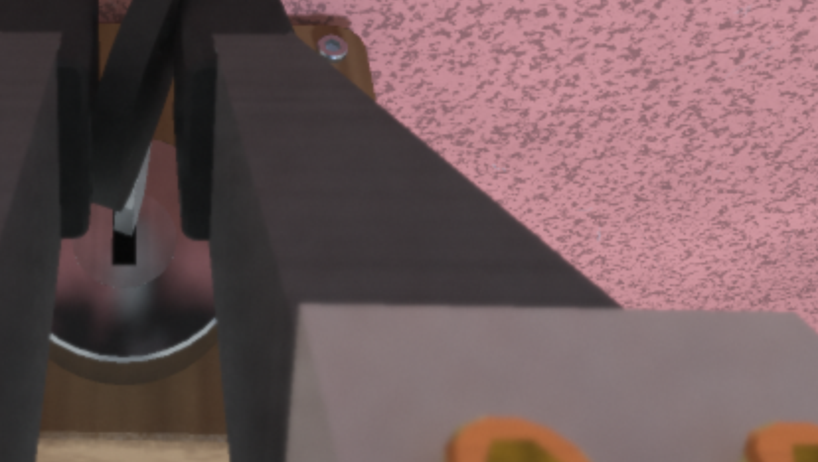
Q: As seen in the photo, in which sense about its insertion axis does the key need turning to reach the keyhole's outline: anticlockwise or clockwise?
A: anticlockwise

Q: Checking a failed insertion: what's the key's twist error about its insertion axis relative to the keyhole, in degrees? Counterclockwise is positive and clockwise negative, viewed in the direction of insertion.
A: -18°

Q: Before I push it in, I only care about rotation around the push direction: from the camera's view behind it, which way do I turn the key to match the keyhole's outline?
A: Counterclockwise

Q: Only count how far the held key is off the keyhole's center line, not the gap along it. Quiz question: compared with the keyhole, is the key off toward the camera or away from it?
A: Away from it

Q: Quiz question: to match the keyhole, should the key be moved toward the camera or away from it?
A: Toward it

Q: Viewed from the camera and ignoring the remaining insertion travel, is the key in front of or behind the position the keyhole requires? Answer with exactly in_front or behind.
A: behind

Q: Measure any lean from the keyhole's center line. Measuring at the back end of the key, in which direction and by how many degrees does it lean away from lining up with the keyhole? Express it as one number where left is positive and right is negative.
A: -3°

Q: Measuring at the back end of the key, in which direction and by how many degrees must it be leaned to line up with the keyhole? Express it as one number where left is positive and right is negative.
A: +3°

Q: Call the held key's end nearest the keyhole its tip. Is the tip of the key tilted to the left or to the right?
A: The tip is tilted to the left.

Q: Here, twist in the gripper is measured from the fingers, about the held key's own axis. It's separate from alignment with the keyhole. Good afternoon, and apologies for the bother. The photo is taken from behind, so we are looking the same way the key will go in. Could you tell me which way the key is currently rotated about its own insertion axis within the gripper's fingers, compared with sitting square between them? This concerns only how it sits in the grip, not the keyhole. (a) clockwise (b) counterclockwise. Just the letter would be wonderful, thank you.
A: a
